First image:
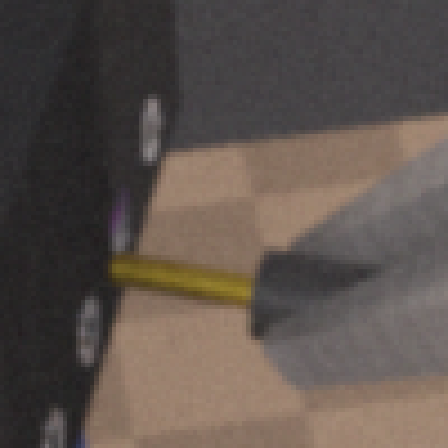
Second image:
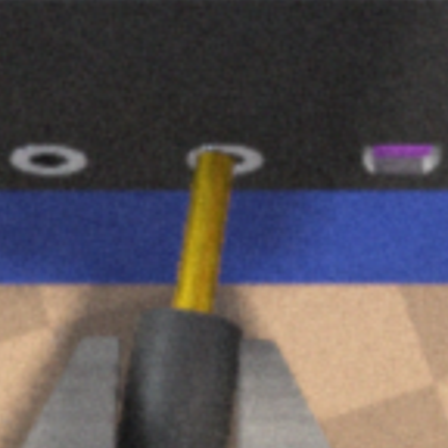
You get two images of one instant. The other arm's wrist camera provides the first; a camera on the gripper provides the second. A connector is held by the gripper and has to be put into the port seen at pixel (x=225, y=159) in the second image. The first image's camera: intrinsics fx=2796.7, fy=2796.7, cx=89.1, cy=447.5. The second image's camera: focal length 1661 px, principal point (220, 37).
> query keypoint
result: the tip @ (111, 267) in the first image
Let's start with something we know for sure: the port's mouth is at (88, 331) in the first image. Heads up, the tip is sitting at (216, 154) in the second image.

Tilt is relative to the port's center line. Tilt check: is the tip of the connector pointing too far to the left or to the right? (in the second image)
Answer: right
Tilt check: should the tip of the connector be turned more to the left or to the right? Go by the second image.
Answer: left
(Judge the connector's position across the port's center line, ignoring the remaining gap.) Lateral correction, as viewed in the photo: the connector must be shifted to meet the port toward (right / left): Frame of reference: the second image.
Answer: Right
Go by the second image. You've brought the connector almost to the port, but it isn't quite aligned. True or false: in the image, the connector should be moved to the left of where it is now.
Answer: False
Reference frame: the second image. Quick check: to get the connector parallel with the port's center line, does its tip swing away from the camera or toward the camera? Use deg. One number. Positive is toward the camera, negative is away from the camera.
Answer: -1.0
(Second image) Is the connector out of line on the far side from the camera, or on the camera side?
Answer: On the camera side, 10.9 mm.
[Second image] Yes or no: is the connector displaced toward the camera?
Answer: Yes
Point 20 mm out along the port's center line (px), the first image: (257, 344)
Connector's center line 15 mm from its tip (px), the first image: (237, 289)
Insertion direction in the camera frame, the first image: [-0.97, -0.08, 0.21]
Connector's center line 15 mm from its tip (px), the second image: (194, 295)
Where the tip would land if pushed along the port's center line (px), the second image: (216, 120)
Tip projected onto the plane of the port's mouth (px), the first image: (79, 265)
